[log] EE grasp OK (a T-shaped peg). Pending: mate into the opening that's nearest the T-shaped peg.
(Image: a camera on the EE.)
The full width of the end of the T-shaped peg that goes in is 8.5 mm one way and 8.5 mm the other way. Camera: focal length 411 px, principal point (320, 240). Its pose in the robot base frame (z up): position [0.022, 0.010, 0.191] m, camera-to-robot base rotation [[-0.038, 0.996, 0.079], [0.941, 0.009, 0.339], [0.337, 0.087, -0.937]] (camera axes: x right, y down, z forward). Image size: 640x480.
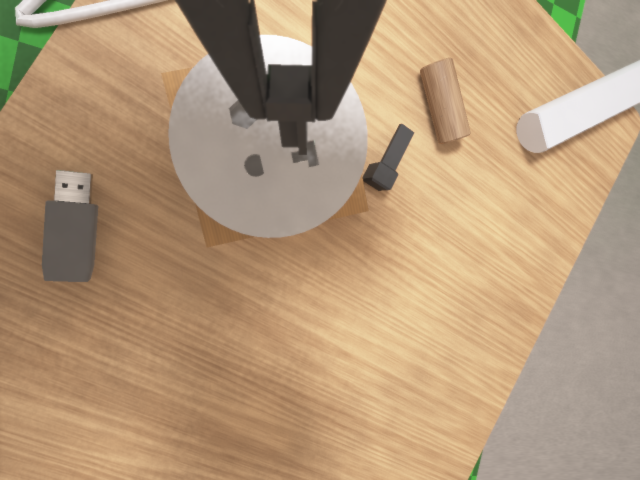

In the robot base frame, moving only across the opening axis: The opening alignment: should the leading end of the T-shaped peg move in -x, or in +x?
+x
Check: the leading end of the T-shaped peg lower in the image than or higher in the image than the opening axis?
Higher
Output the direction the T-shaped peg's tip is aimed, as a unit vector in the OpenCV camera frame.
[-0.02, 0.27, 0.96]
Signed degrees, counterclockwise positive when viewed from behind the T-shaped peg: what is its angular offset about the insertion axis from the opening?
-14
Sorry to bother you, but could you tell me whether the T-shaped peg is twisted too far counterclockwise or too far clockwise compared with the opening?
Clockwise
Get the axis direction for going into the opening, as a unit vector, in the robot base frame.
[-0.06, 0.21, -0.98]
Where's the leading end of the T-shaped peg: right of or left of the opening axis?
Left
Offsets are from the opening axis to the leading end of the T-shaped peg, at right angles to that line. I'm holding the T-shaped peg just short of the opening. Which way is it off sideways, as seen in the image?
Left.
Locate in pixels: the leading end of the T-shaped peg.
(294, 143)
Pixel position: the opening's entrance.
(304, 155)
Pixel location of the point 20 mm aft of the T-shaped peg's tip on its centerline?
(291, 109)
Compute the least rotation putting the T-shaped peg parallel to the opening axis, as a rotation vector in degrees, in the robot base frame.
[-7, 23, 5]
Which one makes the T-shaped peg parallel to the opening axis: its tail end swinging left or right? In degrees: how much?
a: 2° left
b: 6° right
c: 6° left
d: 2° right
b
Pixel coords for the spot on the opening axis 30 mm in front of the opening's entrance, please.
(313, 149)
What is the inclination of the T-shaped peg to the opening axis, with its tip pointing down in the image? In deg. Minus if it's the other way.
24
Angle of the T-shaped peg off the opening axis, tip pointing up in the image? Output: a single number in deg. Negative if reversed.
-24
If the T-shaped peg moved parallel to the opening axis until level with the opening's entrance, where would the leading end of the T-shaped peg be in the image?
(290, 148)
